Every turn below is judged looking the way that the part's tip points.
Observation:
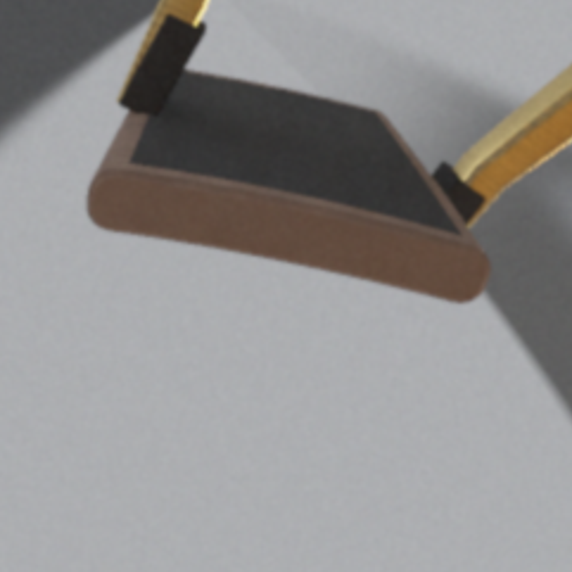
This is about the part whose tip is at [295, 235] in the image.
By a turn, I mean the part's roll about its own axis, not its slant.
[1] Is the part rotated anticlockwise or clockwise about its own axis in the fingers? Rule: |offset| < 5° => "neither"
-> clockwise
